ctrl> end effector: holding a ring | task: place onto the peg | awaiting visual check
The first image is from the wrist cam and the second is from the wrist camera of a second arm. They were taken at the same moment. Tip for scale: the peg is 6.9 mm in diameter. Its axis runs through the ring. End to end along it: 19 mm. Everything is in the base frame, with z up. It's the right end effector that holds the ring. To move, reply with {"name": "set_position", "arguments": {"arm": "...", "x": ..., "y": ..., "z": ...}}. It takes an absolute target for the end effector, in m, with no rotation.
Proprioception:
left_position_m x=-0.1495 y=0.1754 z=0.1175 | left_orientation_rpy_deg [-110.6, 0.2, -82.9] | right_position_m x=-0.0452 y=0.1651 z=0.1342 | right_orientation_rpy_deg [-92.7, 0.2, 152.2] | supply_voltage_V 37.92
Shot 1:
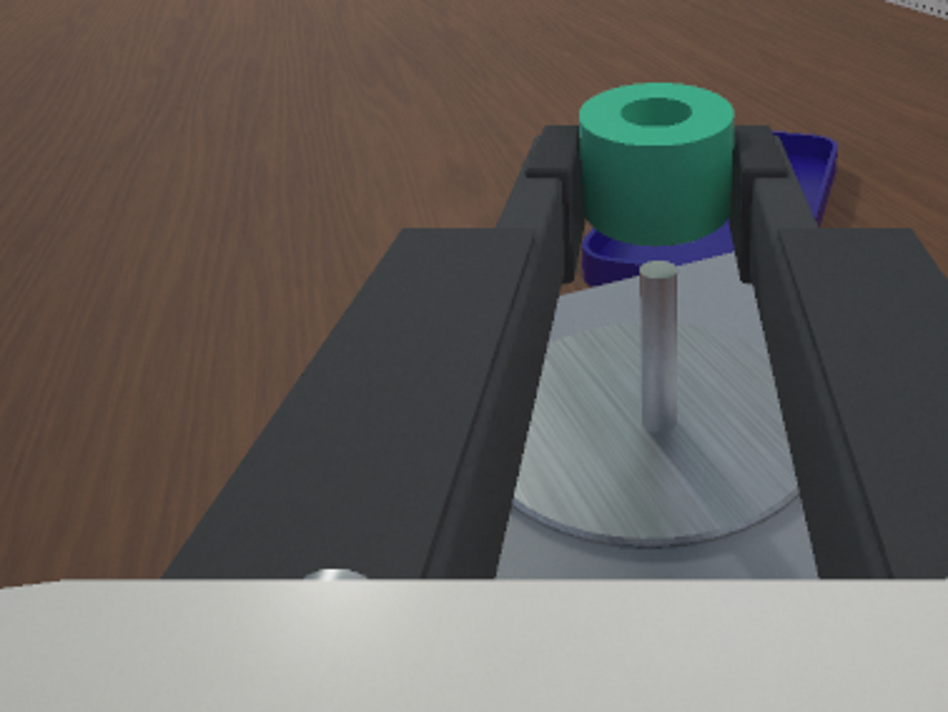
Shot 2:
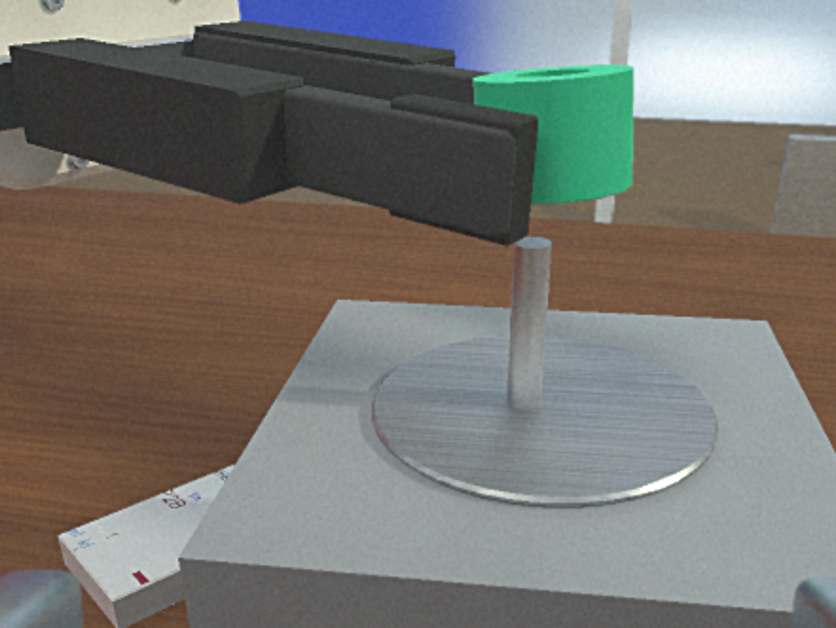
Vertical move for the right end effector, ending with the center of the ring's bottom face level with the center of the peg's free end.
{"name": "set_position", "arguments": {"arm": "right", "x": -0.0452, "y": 0.1651, "z": 0.1236}}
